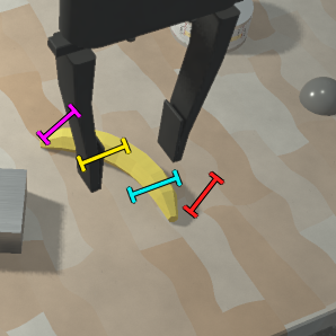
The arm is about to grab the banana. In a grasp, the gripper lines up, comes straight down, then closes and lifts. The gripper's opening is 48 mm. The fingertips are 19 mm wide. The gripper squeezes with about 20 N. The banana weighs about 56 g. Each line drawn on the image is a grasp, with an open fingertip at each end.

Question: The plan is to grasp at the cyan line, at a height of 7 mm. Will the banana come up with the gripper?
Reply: Yes
